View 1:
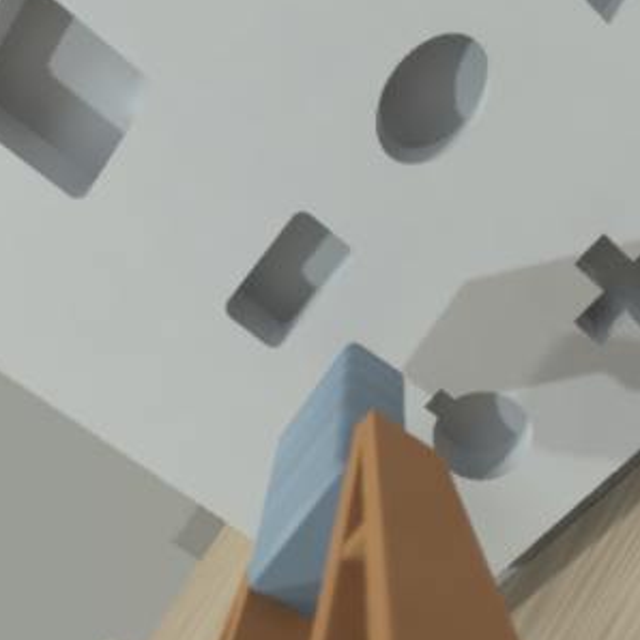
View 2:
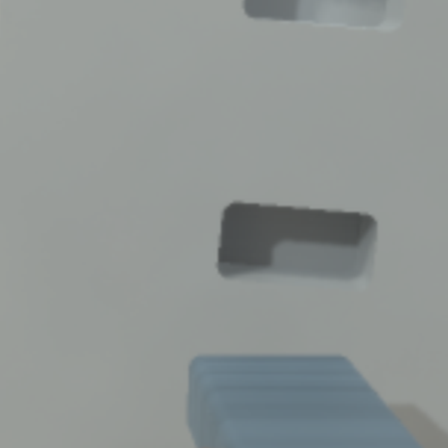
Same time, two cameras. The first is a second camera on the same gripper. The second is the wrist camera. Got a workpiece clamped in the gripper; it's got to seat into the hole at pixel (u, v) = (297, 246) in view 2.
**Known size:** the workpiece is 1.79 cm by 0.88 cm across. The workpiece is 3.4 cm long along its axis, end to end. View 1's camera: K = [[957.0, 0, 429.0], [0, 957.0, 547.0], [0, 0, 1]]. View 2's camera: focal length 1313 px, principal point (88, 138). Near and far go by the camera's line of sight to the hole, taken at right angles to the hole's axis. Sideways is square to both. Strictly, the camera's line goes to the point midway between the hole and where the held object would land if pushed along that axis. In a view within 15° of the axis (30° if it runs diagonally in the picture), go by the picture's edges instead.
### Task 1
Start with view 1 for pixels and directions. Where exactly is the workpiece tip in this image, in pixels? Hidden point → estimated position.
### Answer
(340, 408)
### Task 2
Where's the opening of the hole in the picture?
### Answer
(287, 282)
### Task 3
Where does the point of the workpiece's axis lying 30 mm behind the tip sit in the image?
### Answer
(327, 526)
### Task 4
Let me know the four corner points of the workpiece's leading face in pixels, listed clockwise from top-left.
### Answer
(353, 345), (399, 376), (328, 468), (283, 440)
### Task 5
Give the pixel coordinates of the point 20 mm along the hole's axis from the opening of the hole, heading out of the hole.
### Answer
(264, 339)
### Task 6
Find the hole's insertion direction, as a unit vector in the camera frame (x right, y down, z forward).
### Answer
[0.01, -0.56, 0.83]
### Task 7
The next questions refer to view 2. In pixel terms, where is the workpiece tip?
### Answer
(268, 391)
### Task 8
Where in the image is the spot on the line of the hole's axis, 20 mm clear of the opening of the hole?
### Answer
(327, 285)
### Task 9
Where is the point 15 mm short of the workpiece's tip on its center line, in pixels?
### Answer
(297, 441)
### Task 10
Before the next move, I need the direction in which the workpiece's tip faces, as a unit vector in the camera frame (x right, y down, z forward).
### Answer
[-0.06, -0.14, 0.99]
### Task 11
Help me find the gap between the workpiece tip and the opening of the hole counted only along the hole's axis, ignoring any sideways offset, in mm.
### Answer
14.0 mm
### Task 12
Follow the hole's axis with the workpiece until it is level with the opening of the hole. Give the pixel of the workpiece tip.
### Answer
(252, 355)
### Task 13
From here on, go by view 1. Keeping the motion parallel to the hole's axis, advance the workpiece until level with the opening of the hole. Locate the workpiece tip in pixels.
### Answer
(349, 364)
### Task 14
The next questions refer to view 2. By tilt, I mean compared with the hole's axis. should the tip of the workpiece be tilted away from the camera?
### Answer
yes
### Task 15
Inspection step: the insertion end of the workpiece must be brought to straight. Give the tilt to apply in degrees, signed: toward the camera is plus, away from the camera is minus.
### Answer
-2°
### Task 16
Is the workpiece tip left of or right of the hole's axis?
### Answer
Left
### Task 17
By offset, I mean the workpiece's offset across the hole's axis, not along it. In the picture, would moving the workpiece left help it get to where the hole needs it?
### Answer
No
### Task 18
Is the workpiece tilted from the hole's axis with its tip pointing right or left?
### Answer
Left
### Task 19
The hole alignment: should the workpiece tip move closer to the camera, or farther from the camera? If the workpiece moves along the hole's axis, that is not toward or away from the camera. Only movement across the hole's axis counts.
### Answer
Closer
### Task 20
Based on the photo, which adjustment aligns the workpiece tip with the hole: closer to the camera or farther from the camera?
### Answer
Closer
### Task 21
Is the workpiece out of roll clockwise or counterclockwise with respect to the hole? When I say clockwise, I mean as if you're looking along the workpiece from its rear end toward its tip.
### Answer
Counterclockwise
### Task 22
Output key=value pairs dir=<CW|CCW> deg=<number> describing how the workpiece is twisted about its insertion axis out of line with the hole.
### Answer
dir=CCW deg=4
